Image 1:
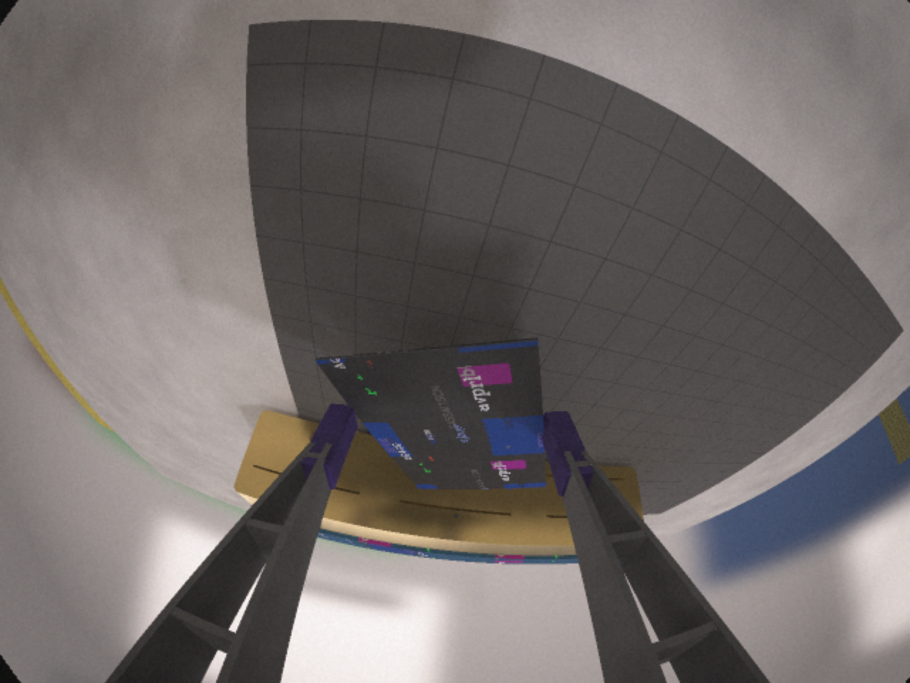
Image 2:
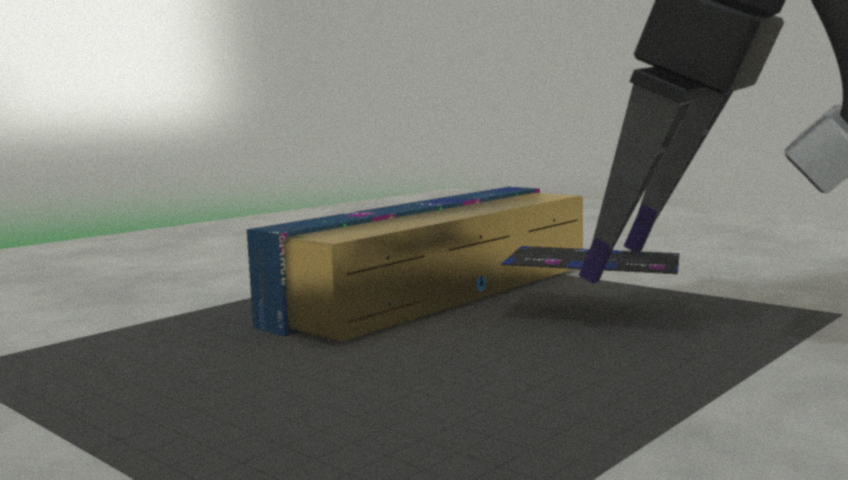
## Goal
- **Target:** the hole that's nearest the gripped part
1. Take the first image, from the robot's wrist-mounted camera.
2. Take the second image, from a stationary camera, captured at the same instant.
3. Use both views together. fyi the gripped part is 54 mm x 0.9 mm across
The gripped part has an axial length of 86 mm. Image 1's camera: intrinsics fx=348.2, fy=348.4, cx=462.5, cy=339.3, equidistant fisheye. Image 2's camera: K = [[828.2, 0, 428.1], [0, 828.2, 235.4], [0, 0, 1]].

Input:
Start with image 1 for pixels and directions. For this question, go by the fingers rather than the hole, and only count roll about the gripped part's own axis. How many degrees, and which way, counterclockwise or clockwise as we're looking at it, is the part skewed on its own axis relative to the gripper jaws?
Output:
4 degrees clockwise
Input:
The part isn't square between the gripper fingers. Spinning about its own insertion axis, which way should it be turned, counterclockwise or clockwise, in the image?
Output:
counterclockwise
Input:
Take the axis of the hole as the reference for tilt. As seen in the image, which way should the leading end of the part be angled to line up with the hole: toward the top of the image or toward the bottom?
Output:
top
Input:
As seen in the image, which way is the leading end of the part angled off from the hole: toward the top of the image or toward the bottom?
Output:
bottom
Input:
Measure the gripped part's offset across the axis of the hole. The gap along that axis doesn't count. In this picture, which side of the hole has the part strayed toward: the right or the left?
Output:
It has strayed toward the right.
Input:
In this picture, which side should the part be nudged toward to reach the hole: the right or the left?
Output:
It should be nudged toward the left.
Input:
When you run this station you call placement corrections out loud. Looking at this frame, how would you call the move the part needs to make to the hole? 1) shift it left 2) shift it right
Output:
1
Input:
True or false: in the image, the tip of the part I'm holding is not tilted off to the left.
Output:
True
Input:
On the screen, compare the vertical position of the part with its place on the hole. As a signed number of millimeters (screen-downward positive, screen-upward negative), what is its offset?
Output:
-3.2 mm
